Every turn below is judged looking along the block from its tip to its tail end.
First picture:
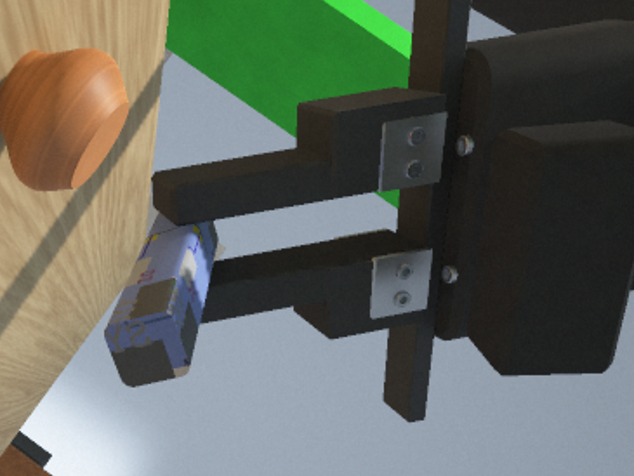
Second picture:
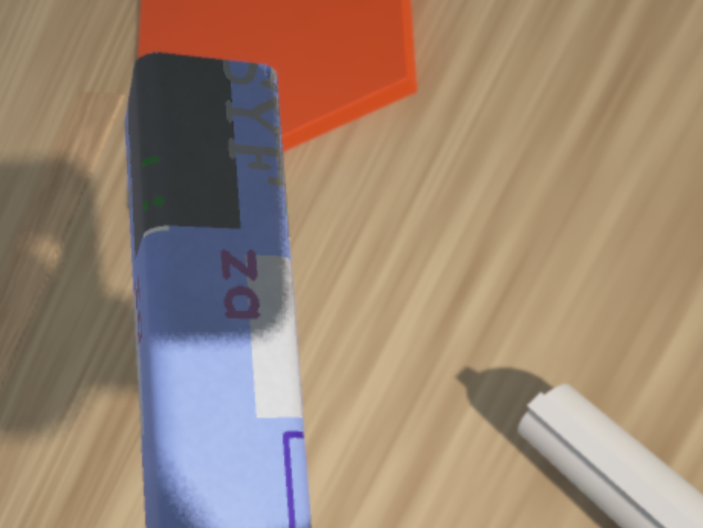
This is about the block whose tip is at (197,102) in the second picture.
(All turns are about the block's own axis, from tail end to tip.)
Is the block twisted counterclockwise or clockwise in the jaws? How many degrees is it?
Counterclockwise, 14 degrees
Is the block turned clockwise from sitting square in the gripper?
No
